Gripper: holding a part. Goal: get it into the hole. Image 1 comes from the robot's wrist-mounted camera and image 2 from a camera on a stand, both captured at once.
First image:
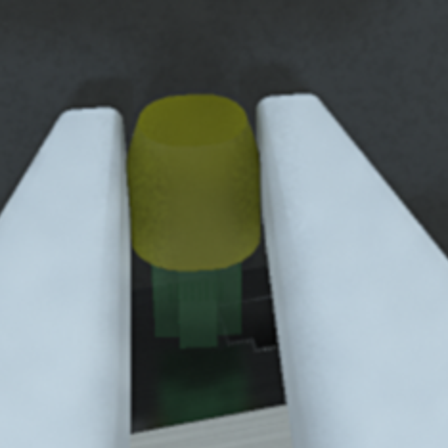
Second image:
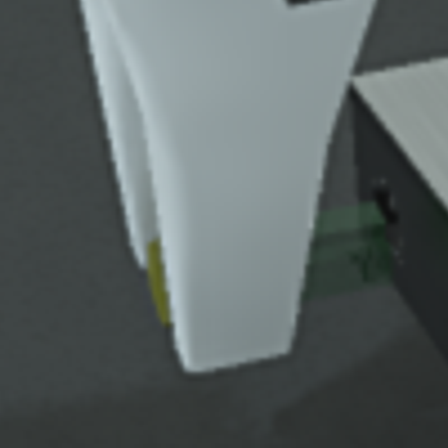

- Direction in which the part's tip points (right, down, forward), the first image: [0.04, 0.77, 0.63]
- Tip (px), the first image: [197, 320]
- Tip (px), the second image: [381, 243]
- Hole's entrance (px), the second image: [388, 222]
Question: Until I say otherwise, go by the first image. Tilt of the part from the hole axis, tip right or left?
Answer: Left
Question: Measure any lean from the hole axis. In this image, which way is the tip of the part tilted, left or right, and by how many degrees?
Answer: Left, 1.8 degrees
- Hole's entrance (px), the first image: [266, 317]
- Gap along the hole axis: 4.2 mm
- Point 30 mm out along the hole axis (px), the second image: [194, 262]
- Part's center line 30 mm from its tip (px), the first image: [193, 144]
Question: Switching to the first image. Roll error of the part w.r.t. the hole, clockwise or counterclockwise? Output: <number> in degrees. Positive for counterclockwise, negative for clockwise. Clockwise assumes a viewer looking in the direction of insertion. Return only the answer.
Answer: -9.8
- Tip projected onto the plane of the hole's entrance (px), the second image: [409, 237]
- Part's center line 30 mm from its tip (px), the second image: [181, 279]
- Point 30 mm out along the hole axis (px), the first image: [262, 146]
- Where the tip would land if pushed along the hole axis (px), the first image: [198, 341]
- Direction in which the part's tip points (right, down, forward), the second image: [0.98, -0.18, 0.12]
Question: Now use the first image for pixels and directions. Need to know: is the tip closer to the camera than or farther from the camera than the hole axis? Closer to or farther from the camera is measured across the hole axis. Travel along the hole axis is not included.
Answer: Closer
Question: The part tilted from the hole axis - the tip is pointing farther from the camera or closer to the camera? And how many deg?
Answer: Farther, 0.4°
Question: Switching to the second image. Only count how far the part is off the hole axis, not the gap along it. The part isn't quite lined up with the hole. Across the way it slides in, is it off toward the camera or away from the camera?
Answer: toward
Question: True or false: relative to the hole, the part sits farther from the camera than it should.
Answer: False
